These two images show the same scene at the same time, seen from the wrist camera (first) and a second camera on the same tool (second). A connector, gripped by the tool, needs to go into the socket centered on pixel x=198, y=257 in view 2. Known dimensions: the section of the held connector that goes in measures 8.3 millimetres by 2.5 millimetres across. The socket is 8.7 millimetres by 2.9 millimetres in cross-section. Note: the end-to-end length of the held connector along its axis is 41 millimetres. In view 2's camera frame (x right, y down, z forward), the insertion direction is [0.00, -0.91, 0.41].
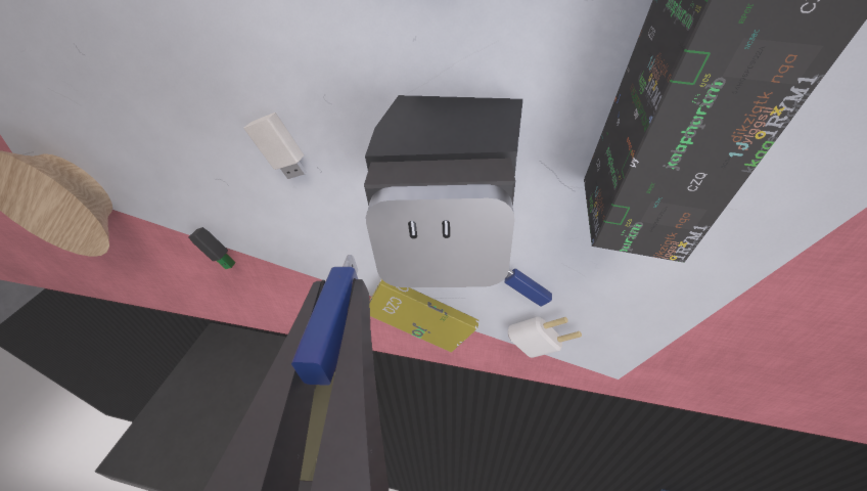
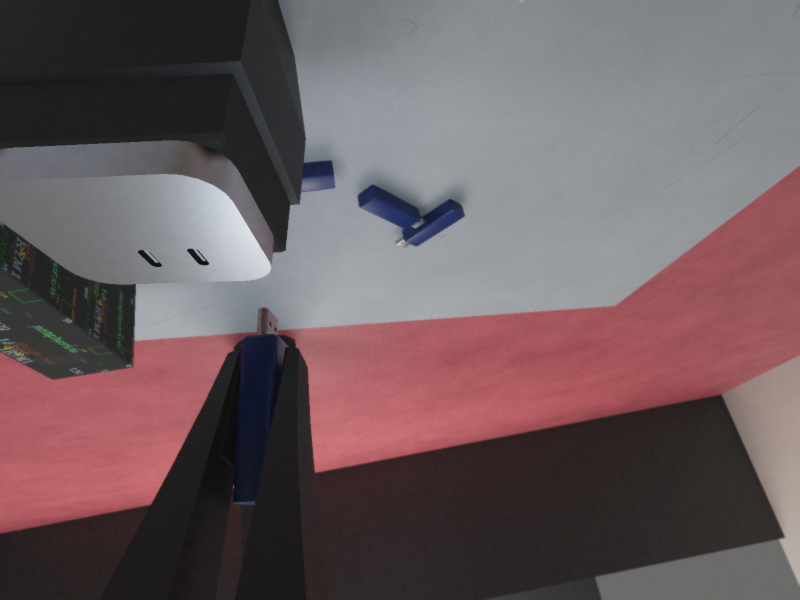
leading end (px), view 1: (352, 262)
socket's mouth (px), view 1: (412, 230)
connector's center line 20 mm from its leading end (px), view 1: (335, 310)
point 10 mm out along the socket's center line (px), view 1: (410, 249)
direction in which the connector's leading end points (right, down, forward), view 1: [0.10, -0.67, 0.74]
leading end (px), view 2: (268, 313)
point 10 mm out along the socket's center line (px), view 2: (191, 294)
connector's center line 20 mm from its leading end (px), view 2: (264, 400)
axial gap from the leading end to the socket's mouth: 15.8 mm
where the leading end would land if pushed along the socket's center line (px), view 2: (274, 253)
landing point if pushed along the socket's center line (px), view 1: (361, 232)
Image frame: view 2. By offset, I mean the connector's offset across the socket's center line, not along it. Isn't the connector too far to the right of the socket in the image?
Yes
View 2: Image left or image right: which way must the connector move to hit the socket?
Image left
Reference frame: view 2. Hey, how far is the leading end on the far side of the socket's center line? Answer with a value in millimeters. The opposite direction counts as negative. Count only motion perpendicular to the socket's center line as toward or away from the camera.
-8.0
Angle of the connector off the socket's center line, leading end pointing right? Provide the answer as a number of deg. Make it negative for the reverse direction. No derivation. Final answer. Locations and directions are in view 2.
-4
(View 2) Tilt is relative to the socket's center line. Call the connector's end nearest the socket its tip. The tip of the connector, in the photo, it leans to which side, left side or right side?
left
